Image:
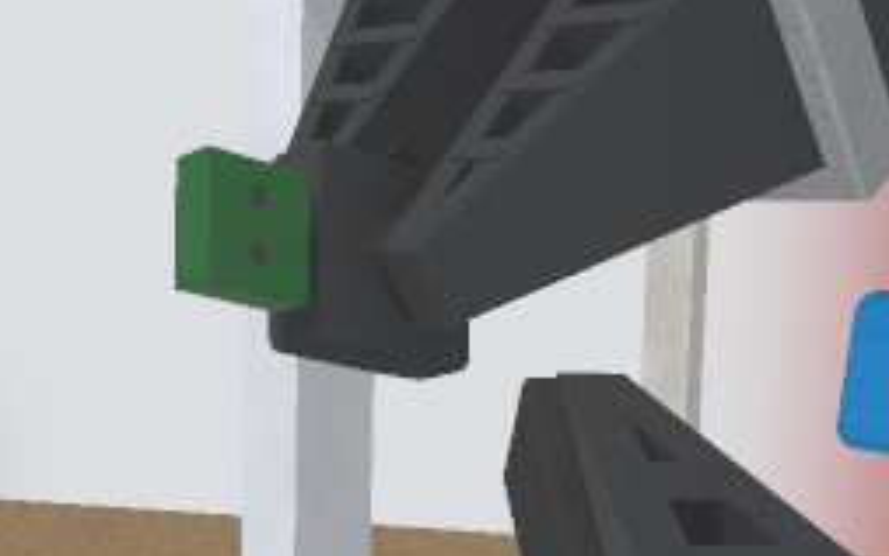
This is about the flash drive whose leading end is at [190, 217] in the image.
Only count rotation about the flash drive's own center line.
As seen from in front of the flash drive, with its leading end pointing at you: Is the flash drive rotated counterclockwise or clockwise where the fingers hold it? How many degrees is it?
14° counterclockwise
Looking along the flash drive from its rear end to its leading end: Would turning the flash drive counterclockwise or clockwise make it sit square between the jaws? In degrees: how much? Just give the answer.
14° counterclockwise
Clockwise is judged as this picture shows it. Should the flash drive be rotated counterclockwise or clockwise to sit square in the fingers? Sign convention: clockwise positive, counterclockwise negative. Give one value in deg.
14
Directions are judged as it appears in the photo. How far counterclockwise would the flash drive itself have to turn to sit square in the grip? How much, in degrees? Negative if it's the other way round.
-14
